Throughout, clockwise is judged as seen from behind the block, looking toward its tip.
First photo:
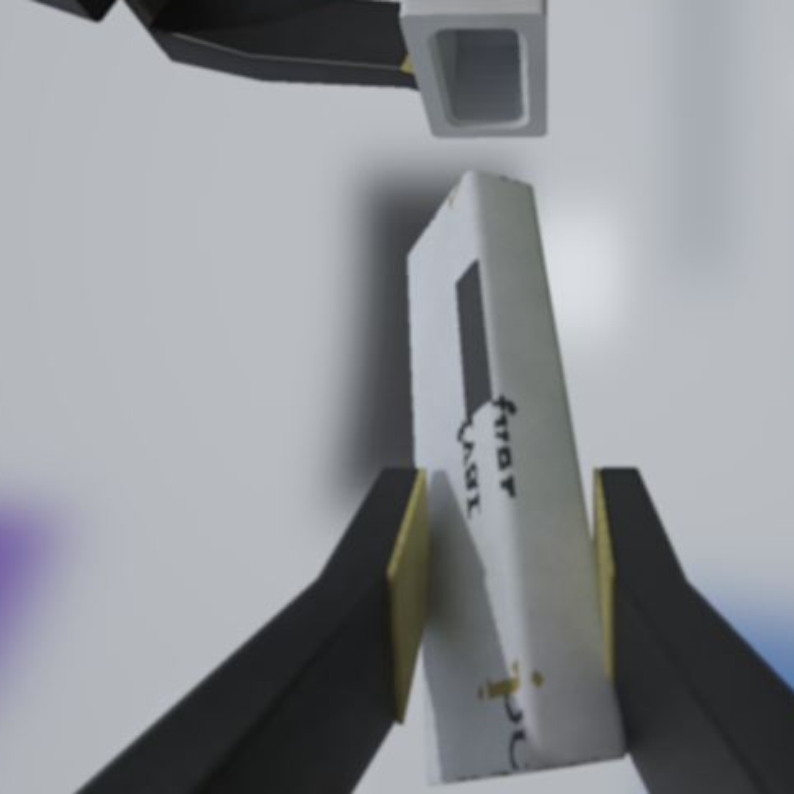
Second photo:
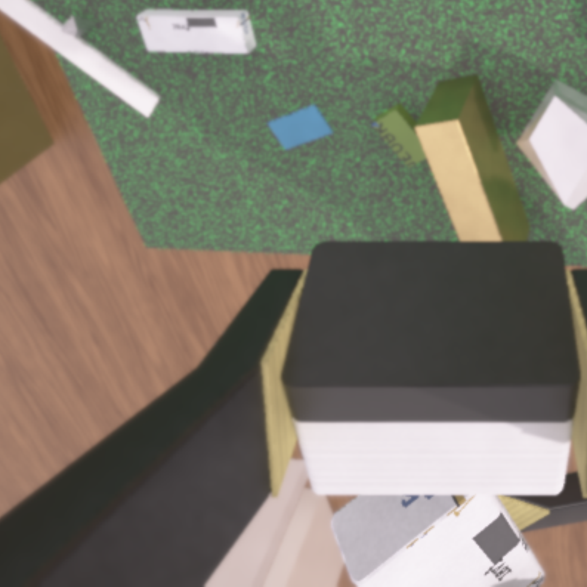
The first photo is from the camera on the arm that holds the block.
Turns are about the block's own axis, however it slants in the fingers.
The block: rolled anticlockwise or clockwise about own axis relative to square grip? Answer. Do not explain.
Clockwise
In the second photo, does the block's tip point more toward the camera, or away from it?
Toward
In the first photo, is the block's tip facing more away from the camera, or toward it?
Away
